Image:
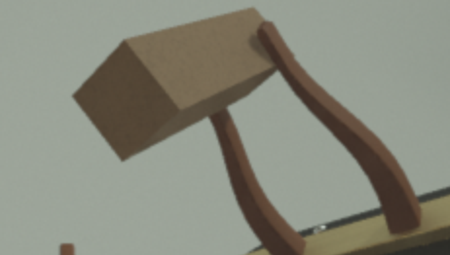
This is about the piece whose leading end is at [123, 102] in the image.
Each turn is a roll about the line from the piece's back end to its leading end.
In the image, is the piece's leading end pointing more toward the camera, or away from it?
toward
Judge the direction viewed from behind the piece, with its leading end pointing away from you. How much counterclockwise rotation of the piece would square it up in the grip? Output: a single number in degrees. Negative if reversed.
+14
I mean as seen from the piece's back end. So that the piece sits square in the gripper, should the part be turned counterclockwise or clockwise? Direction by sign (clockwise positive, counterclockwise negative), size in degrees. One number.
-14
